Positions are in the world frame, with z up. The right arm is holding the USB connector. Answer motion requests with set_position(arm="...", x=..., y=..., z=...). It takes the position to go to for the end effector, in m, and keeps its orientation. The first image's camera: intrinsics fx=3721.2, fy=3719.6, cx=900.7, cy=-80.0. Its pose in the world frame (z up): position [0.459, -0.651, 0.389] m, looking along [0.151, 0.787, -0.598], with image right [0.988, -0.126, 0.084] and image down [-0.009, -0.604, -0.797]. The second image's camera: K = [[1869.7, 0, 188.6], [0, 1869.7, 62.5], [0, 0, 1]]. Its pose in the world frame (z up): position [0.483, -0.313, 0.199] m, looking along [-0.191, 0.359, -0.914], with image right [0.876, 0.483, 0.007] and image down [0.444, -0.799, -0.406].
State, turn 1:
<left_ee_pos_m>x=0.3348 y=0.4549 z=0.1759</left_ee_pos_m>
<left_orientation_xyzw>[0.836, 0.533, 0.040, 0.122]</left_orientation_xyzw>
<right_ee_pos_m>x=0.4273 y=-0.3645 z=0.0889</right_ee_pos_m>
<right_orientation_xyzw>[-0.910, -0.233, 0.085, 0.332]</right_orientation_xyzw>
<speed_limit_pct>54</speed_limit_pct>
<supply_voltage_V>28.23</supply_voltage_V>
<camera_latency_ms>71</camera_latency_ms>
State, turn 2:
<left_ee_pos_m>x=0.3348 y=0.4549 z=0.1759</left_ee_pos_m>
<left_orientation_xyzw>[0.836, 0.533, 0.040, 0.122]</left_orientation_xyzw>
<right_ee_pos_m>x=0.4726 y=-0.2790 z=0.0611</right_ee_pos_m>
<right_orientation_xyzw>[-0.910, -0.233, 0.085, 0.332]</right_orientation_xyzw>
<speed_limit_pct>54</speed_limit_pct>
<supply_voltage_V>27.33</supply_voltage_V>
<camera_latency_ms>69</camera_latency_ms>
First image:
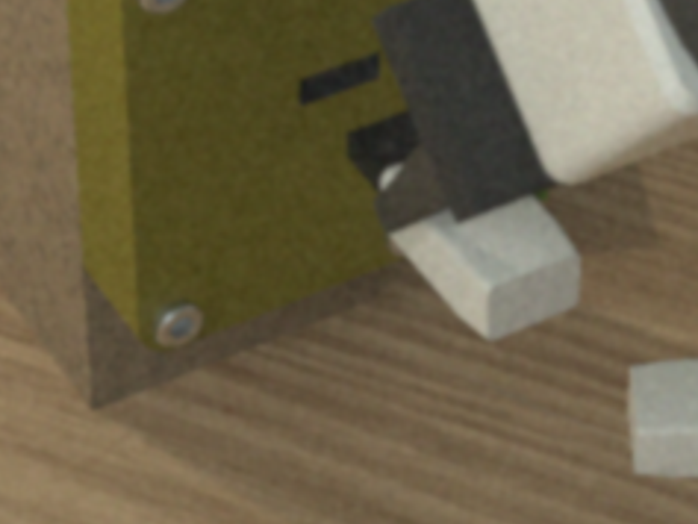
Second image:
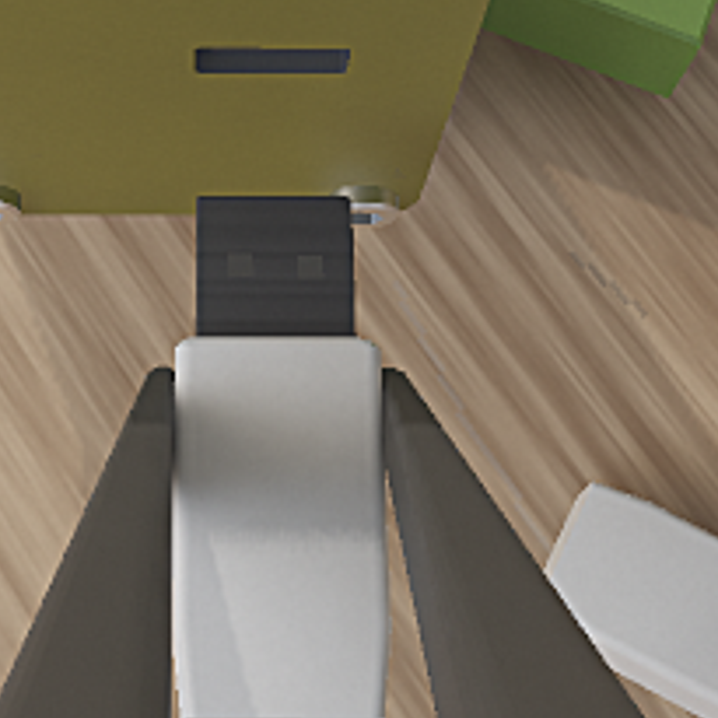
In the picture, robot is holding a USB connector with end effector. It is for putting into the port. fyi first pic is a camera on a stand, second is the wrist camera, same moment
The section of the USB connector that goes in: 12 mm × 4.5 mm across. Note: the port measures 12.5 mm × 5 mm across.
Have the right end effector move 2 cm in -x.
set_position(arm="right", x=0.4526, y=-0.2790, z=0.0611)
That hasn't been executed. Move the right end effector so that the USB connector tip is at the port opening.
set_position(arm="right", x=0.4668, y=-0.2682, z=0.0611)
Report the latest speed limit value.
54%
